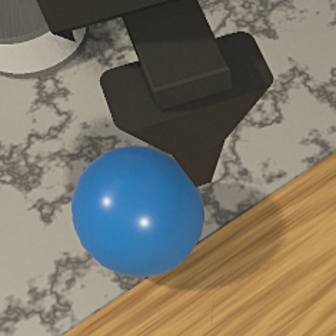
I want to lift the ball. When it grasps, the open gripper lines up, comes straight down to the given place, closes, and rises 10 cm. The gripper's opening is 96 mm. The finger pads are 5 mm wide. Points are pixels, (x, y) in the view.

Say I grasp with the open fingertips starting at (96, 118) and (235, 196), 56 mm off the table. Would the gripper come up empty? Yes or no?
Yes
